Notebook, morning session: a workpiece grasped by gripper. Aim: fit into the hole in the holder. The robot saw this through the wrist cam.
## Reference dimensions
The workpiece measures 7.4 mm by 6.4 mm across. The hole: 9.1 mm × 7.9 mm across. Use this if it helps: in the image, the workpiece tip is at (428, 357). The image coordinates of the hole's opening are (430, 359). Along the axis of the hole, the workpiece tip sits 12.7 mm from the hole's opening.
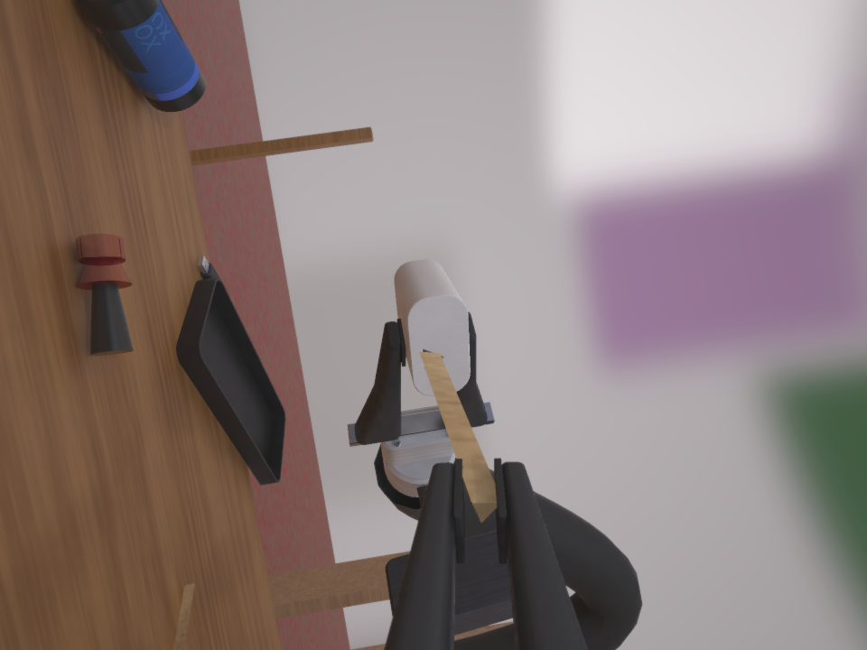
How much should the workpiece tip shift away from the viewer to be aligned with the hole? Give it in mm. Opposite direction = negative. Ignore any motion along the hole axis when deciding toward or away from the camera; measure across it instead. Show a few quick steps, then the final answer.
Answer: Tip at (428, 357), hole at (430, 359)
Gap along the axis ≈ 12.7 mm
Pushed straight in, it lands at (422, 341)
Its miss has a component of 19.3 px toward the viewer
Scale that way ≈ 2.33 px/mm
Offset = 19.3 / 2.33 = 8.3 mm
So: 8.3
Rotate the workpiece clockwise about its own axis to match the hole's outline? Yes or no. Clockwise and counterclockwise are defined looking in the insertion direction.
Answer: Yes
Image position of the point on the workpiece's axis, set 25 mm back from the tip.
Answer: (442, 395)
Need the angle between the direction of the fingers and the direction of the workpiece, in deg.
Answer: 14
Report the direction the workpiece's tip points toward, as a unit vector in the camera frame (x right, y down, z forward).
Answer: [-0.18, -0.40, 0.90]
